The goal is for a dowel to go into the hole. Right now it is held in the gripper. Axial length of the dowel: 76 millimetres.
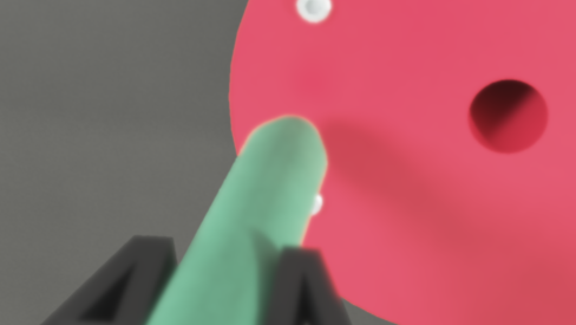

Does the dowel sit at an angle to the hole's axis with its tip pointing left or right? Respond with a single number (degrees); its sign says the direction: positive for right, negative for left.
1

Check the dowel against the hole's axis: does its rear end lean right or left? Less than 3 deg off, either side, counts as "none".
none

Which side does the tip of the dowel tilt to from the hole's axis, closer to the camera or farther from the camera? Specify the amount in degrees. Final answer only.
Farther, 4 deg

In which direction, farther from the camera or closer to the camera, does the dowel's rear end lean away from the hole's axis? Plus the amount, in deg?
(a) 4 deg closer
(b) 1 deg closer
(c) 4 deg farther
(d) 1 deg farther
a

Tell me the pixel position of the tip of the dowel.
[292, 141]

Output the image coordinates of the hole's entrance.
[507, 117]

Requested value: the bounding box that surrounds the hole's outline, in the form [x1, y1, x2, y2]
[467, 78, 548, 153]

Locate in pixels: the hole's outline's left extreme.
[467, 112]

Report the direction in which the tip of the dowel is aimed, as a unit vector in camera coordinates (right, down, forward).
[0.05, -0.49, 0.87]

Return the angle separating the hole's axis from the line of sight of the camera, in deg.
24 deg

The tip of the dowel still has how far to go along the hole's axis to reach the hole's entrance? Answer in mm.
10 mm

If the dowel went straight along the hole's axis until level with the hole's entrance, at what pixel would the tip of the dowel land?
[301, 112]

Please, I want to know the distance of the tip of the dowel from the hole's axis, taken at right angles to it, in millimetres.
29 mm
